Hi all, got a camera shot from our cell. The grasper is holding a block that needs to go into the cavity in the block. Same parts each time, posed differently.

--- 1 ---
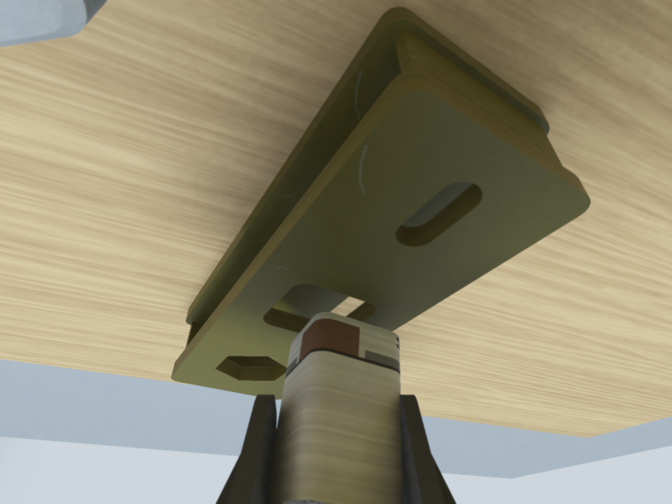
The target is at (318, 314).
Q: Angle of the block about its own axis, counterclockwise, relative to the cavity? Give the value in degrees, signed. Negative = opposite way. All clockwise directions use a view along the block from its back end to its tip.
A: 7
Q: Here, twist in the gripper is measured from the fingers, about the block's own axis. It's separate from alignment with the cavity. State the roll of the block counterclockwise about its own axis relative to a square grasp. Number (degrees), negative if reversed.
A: -25
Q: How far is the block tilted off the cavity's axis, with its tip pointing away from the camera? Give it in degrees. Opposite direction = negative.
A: 3
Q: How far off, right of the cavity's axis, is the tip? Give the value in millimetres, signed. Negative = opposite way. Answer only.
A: 8.5
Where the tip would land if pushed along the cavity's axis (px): (343, 322)
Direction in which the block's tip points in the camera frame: [0.08, -0.75, 0.65]
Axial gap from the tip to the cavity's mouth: 7.1 mm

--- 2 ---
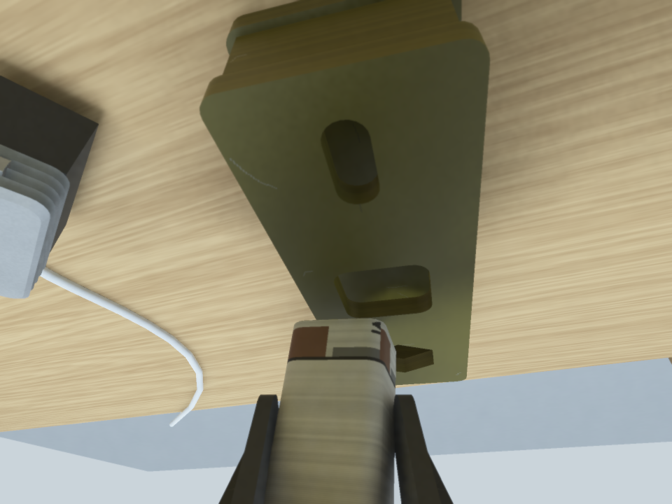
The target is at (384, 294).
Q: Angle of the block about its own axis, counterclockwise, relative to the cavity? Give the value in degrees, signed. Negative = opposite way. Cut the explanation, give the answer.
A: 3
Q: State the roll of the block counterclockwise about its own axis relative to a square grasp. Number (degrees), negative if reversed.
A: 16
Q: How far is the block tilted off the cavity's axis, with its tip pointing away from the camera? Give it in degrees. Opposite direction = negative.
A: -1
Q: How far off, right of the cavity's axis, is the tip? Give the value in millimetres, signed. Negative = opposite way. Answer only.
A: -13.2
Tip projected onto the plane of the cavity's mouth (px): (346, 305)
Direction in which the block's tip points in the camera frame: [0.10, -0.80, 0.59]
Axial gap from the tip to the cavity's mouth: 13.2 mm

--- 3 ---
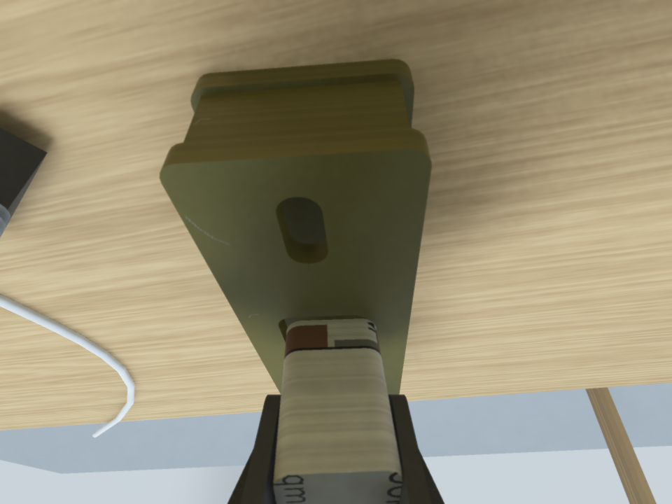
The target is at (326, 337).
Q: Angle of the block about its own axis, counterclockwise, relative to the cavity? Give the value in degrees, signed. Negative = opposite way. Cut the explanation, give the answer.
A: -4
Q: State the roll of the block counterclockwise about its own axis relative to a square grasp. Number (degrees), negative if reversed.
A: 0
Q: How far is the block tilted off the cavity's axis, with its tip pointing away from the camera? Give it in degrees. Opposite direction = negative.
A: 19
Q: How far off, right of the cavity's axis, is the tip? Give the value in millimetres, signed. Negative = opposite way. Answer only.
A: 2.0
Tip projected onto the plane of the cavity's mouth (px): (332, 336)
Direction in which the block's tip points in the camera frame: [-0.04, -0.55, 0.84]
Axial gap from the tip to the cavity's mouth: 5.6 mm

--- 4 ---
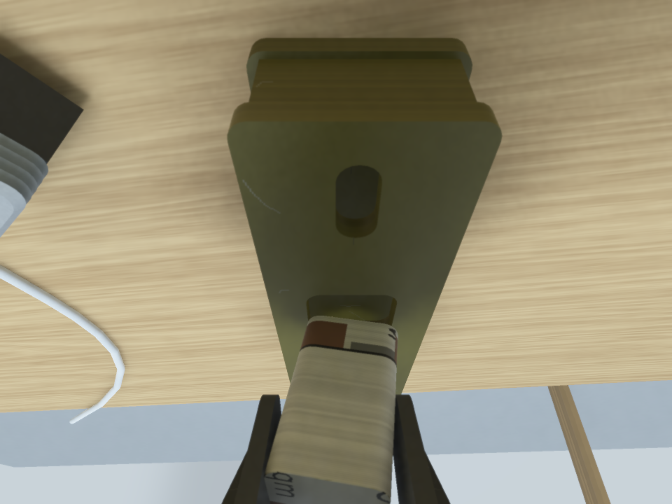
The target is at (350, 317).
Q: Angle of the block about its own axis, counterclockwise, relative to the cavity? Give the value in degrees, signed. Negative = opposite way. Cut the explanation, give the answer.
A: 0
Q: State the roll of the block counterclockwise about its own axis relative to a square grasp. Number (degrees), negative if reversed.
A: -1
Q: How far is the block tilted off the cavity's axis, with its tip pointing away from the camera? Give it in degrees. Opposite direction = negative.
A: 15
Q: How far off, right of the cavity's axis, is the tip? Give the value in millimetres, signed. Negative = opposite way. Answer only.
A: -0.2
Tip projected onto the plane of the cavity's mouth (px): (350, 320)
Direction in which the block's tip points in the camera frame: [0.16, -0.60, 0.79]
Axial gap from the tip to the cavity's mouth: 11.0 mm

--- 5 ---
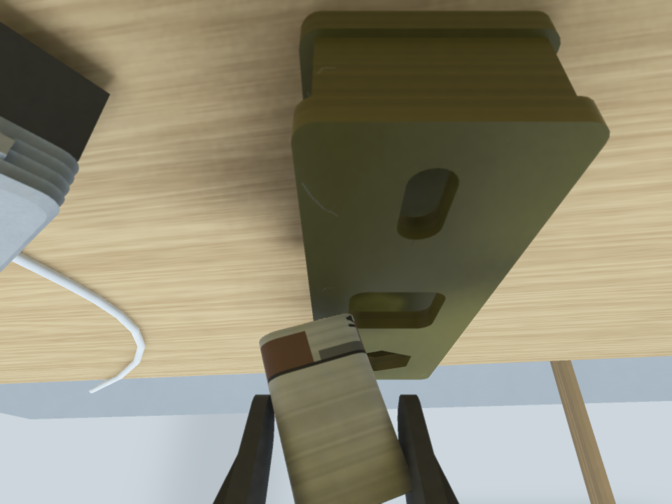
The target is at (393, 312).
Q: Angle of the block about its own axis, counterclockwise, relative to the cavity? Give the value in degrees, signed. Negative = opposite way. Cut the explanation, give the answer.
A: -5
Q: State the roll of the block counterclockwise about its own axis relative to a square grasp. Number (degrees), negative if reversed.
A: -5
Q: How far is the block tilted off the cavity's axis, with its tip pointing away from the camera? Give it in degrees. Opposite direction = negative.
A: -1
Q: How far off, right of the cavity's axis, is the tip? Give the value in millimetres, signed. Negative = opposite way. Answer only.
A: -29.3
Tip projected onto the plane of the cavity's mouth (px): (307, 312)
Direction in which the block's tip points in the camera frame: [-0.31, -0.81, 0.50]
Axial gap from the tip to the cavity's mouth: 9.7 mm
